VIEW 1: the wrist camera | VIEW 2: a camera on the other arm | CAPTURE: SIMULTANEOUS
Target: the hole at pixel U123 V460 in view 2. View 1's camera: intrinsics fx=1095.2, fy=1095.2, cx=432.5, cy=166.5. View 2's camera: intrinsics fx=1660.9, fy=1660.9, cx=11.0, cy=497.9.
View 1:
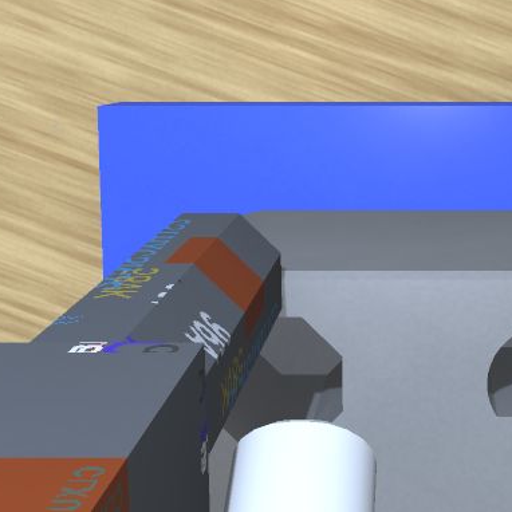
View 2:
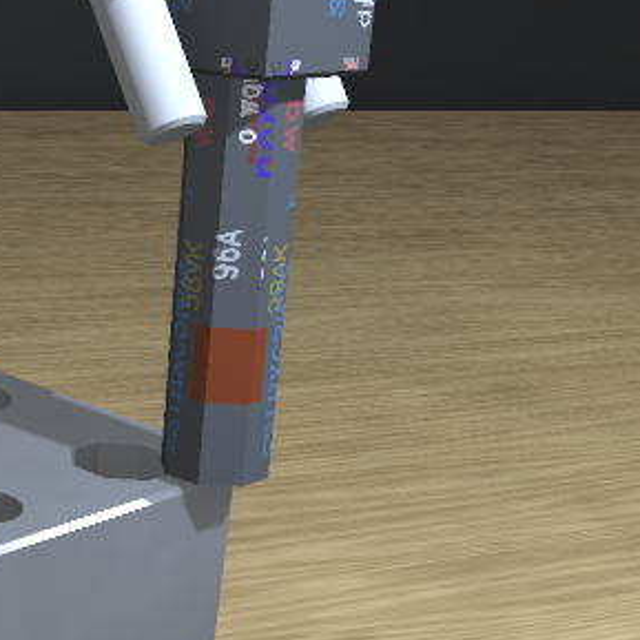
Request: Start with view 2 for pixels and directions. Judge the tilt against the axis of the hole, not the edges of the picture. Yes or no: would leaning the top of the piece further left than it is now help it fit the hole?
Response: no

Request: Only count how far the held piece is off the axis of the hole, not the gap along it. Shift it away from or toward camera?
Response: Away

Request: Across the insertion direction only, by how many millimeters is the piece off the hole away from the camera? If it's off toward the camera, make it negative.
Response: -3.1 mm

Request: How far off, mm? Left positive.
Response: -16.9 mm
